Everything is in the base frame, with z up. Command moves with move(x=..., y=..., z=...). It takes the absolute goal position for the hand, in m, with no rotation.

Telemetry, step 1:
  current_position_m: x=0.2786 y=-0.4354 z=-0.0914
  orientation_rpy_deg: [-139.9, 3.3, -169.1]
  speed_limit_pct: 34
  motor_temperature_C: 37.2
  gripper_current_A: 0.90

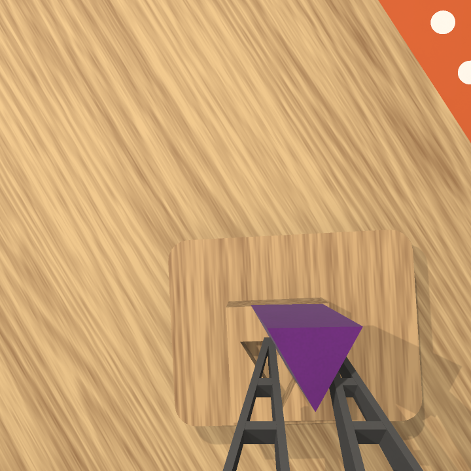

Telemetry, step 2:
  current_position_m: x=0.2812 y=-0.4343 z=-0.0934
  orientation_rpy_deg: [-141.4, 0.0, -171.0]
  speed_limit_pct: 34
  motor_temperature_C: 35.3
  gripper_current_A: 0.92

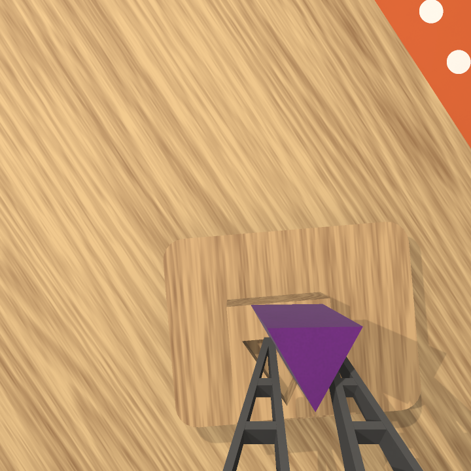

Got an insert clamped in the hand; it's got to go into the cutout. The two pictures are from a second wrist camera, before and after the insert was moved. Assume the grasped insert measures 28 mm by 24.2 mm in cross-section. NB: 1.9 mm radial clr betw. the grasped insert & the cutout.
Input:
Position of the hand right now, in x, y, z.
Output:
x=0.2812 y=-0.4343 z=-0.0934
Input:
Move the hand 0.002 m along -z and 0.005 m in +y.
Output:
move(x=0.2812, y=-0.4293, z=-0.0954)
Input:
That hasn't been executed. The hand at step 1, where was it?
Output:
x=0.2786 y=-0.4354 z=-0.0914
